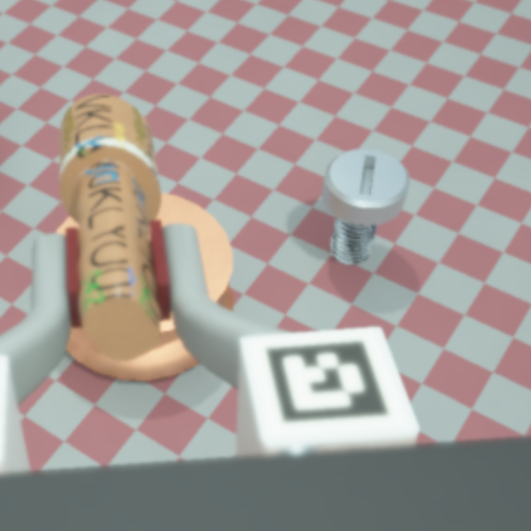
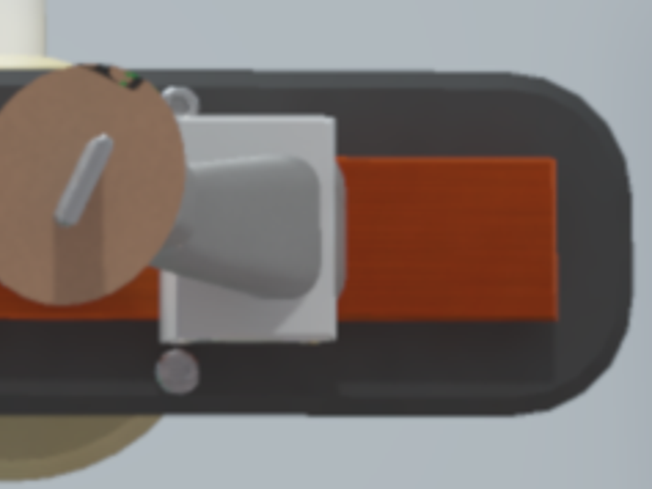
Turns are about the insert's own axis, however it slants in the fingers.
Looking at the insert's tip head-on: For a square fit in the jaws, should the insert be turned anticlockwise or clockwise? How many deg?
Anticlockwise, 25°
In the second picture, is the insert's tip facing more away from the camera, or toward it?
Toward
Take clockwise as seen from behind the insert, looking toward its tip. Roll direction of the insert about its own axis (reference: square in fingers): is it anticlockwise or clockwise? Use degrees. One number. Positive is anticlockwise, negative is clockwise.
25
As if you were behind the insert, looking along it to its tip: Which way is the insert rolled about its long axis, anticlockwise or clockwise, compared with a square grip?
Anticlockwise
